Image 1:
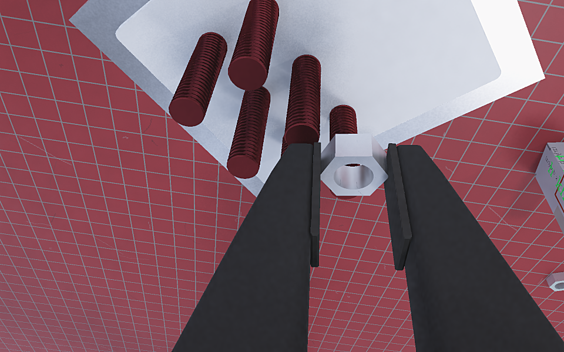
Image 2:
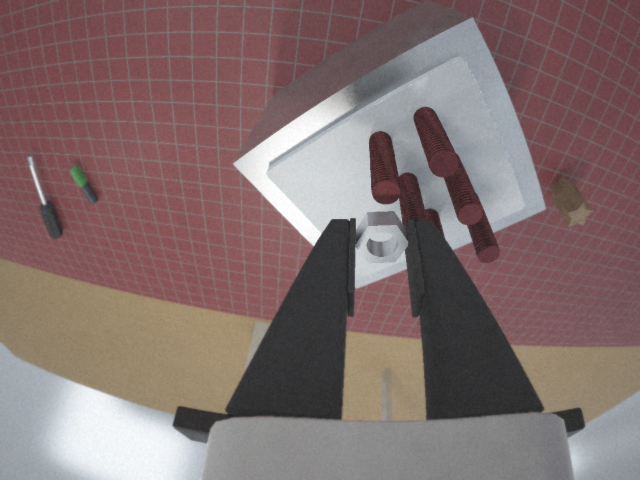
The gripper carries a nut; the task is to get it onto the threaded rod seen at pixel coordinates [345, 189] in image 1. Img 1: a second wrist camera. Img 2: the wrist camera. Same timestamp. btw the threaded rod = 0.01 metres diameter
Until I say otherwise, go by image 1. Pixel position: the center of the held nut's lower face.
(352, 153)

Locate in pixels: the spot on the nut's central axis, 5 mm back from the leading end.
(353, 167)

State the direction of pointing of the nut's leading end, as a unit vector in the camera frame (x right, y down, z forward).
[0.09, -0.76, 0.65]

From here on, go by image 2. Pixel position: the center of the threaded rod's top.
(386, 193)

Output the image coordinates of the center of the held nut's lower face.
(380, 229)

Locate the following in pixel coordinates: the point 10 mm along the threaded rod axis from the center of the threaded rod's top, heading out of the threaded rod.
(388, 212)

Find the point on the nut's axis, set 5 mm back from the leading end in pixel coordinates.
(381, 238)

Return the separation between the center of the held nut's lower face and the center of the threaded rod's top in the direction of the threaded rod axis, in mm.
1

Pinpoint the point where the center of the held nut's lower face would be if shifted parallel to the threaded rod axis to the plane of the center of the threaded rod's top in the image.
(380, 228)

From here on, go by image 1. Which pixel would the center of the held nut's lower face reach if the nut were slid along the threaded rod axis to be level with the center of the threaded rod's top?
(352, 151)

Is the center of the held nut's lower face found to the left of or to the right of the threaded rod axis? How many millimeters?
3 mm right

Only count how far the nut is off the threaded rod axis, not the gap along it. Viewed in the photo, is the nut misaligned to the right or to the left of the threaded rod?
Right

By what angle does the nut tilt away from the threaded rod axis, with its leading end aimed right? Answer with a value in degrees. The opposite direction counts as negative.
+2

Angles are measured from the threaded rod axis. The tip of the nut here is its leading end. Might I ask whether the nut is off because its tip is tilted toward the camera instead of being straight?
Yes

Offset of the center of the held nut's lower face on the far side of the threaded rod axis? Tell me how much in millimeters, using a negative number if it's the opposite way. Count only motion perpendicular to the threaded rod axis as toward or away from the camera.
-15

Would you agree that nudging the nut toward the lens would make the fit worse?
Yes
